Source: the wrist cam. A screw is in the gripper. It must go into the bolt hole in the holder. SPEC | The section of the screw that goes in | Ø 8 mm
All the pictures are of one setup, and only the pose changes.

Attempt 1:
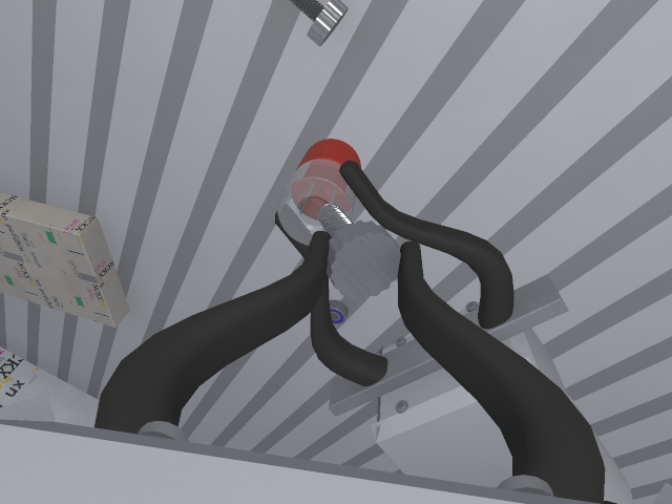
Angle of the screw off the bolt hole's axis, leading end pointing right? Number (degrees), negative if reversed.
-22
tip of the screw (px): (329, 214)

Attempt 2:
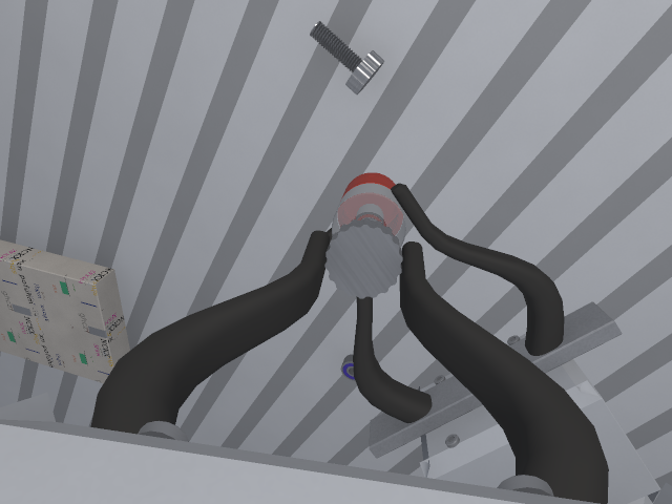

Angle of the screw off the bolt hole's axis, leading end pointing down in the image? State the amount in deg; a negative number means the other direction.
0

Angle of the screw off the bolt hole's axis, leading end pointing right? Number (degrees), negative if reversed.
1
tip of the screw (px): (368, 229)

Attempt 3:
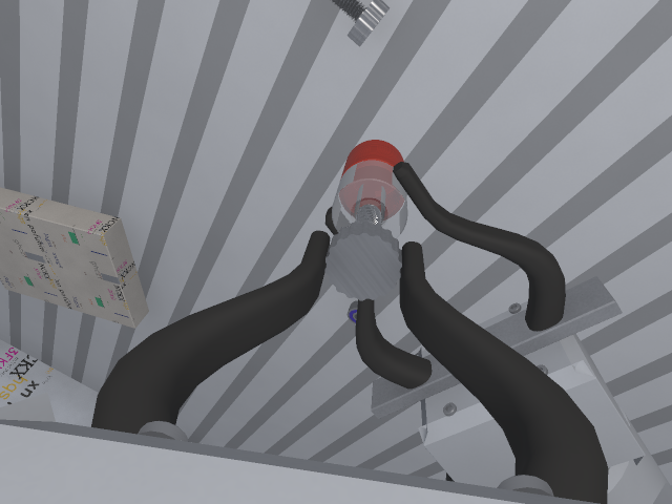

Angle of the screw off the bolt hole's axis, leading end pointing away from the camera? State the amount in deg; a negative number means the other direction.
0

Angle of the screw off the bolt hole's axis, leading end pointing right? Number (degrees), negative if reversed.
0
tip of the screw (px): (369, 215)

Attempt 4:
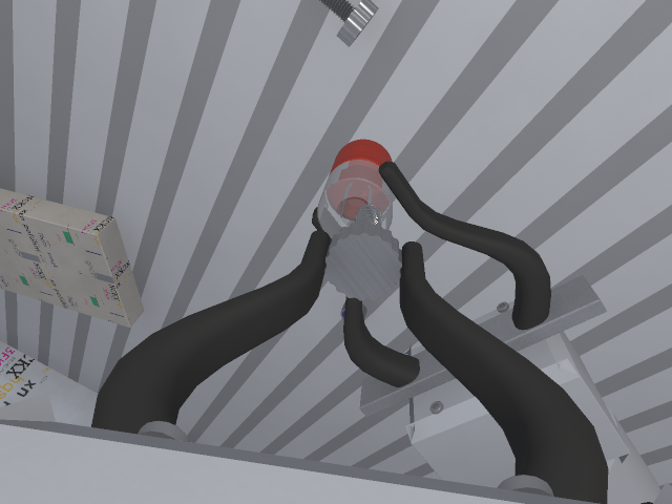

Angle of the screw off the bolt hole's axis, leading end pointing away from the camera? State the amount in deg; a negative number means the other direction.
0

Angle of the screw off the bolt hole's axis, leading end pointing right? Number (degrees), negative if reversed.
0
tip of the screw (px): (369, 215)

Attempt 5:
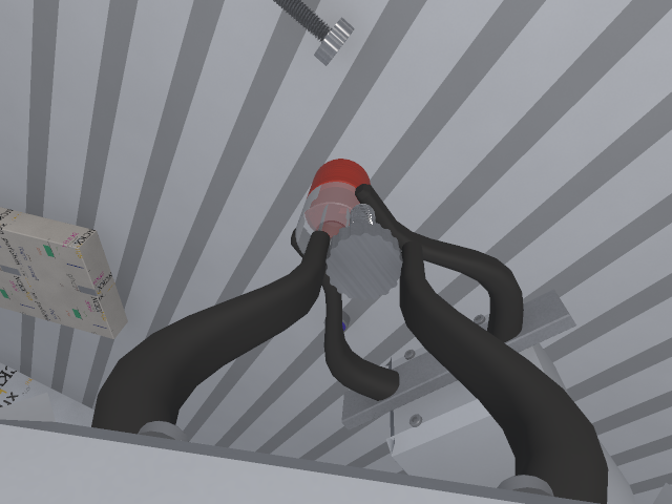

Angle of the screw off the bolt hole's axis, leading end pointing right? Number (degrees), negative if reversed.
-2
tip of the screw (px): (362, 214)

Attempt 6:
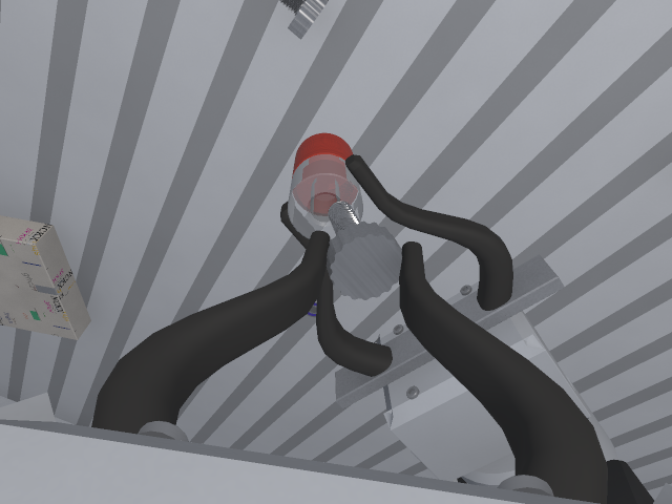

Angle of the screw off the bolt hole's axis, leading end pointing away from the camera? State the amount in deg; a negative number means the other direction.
-2

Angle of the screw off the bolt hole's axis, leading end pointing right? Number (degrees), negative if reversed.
-10
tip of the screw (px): (340, 212)

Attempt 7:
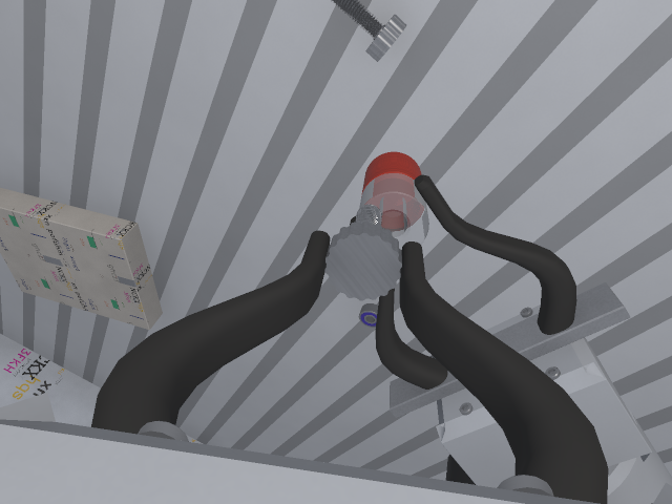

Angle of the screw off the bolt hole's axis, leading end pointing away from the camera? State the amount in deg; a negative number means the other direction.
0

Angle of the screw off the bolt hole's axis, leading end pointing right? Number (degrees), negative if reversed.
0
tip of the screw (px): (369, 215)

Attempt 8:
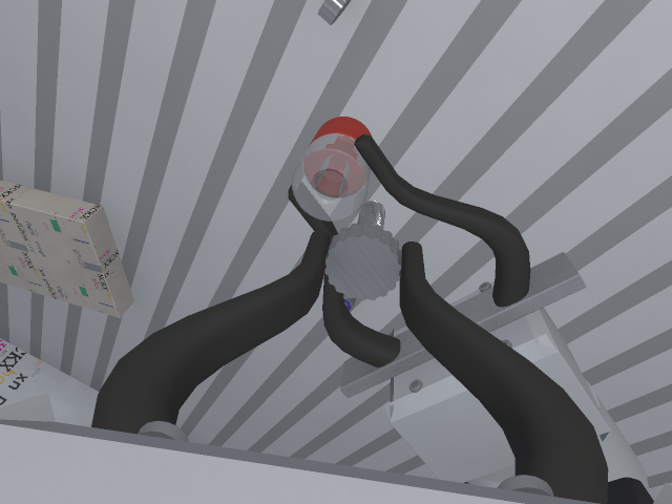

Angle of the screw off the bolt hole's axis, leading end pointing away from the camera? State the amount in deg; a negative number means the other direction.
-3

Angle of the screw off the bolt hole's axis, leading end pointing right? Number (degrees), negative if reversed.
1
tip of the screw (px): (372, 211)
